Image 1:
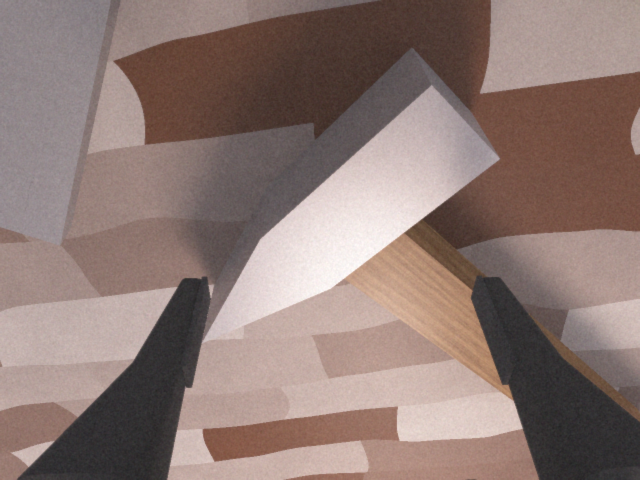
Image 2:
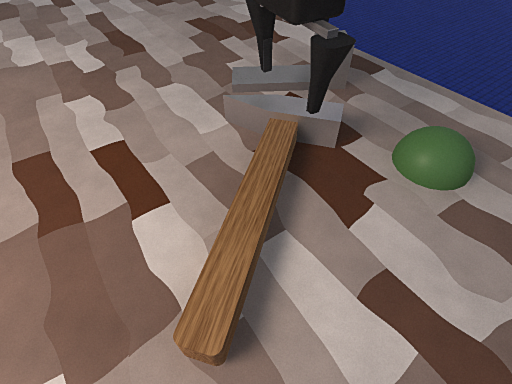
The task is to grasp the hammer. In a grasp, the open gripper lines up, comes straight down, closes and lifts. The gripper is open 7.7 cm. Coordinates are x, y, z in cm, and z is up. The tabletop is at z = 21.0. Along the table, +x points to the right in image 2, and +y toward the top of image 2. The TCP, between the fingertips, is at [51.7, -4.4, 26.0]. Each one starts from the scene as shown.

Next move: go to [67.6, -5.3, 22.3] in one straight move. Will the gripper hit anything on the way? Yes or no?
Yes

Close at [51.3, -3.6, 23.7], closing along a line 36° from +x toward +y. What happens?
It swings in the fingers, since they grip too far from its center of mass.
